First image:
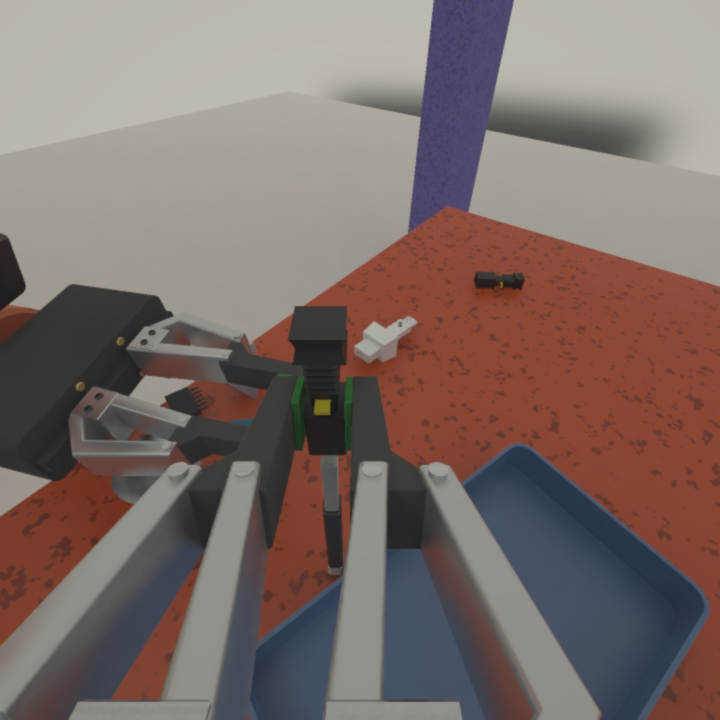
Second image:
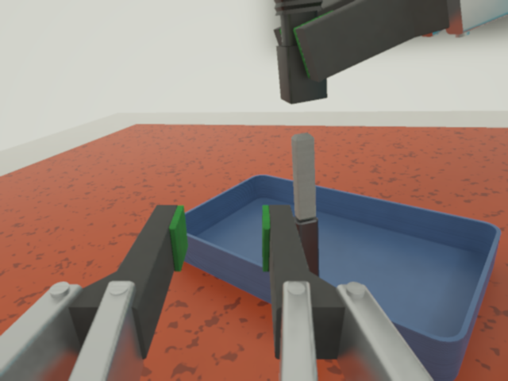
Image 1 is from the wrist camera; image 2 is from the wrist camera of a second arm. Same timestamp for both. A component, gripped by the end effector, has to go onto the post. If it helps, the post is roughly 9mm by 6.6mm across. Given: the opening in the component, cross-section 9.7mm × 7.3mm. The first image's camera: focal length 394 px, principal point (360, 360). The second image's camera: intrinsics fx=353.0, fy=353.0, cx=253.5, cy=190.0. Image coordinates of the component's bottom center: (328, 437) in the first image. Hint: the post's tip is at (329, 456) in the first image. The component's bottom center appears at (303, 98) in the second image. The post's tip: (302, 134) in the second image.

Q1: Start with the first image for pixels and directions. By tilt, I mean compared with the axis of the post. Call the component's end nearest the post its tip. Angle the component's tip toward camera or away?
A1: away
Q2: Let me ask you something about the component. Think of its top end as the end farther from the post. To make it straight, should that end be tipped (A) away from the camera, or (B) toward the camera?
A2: B
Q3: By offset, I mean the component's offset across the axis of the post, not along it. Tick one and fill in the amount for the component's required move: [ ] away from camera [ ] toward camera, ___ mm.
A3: Away from camera, 1.3 mm
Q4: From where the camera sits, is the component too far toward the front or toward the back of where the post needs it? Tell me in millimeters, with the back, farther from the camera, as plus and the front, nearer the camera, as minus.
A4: -1.3 mm
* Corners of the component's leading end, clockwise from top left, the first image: (312, 420), (347, 420), (346, 455), (308, 455)
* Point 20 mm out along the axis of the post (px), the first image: (327, 426)
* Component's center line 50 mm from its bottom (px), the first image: (319, 333)
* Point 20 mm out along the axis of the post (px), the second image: (300, 87)
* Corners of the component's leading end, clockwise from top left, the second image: (279, 99), (315, 93), (328, 98), (290, 105)
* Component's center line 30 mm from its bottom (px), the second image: (298, 20)
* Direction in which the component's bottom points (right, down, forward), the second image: [0.12, 0.89, 0.43]
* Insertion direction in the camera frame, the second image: [0.09, 0.91, 0.41]
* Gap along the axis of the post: 15.0 mm
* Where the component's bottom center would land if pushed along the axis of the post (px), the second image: (304, 133)
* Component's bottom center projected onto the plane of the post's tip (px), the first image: (330, 458)
